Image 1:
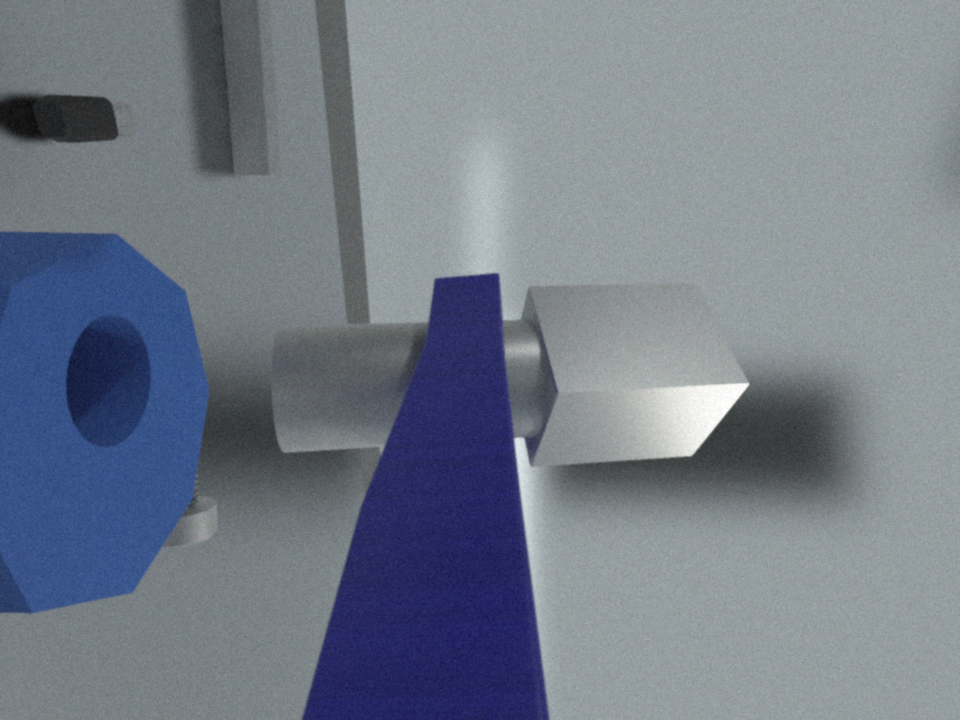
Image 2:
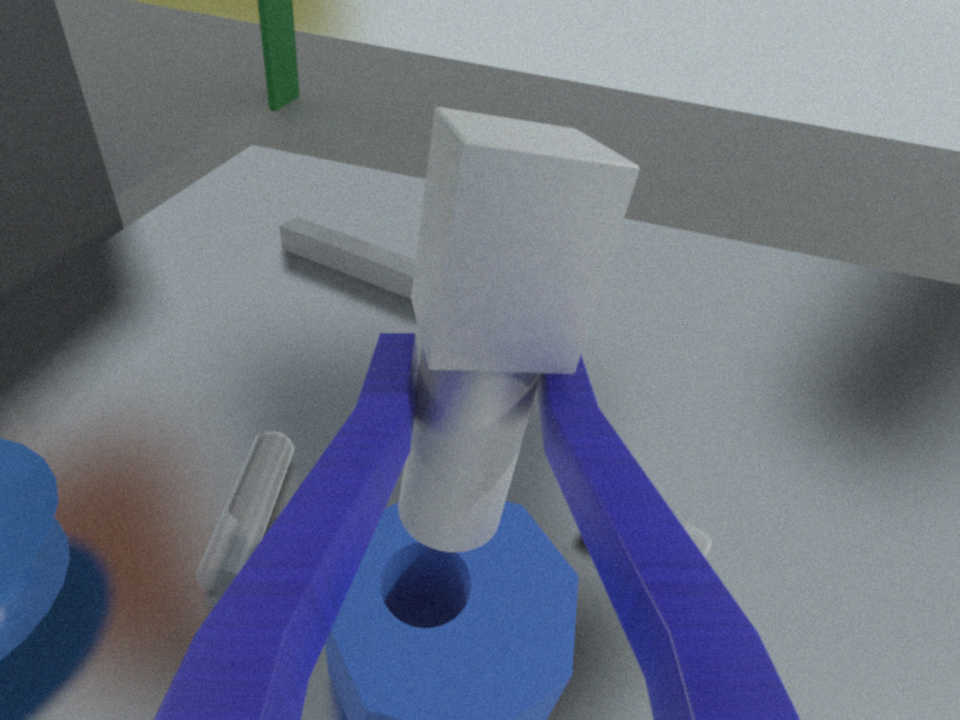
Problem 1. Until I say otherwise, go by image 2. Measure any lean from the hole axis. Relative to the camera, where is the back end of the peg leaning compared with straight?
Away from the camera

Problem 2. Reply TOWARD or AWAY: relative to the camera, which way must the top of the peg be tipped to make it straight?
TOWARD

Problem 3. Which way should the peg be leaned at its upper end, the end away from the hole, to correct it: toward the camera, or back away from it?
Toward the camera

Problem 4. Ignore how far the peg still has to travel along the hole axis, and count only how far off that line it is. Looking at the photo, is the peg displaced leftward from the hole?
No

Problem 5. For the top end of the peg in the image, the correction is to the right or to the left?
left

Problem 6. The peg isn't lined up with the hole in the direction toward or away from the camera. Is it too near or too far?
Too far
